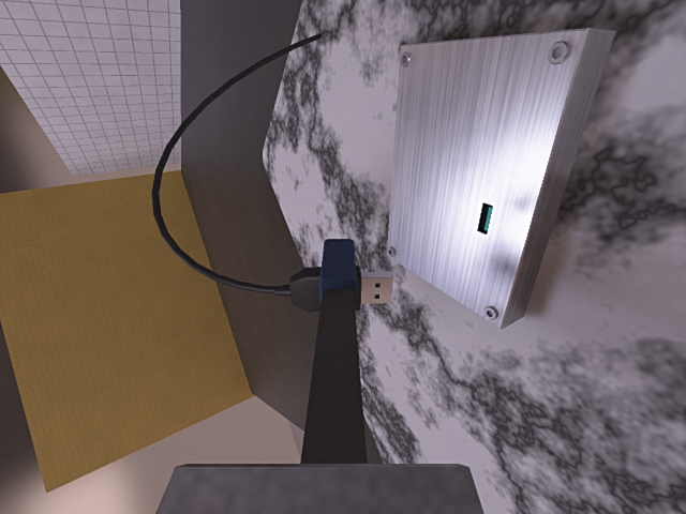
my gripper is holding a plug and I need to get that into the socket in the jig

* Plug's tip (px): (391, 287)
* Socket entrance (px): (484, 218)
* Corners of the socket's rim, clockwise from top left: (482, 201), (493, 205), (487, 235), (476, 231)
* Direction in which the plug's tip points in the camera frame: [1.00, -0.03, 0.04]
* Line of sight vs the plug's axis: 79.7 deg
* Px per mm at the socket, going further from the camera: 2.2
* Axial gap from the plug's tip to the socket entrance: 38.5 mm
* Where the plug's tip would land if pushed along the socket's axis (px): (459, 260)
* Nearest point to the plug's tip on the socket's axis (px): (410, 242)
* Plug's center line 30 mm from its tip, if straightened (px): (323, 313)
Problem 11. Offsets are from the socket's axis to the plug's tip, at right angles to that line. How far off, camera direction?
19.9 mm too far from the camera.
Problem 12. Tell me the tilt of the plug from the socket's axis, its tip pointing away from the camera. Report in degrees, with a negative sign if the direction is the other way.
-24.0
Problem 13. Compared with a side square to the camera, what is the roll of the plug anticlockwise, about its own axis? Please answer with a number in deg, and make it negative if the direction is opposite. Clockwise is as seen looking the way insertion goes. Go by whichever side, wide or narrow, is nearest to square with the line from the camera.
-34.5
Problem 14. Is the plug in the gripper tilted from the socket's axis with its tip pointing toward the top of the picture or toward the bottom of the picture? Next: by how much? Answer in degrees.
Down, 17.7 deg
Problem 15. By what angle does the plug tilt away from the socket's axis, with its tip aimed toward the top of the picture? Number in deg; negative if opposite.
-17.7
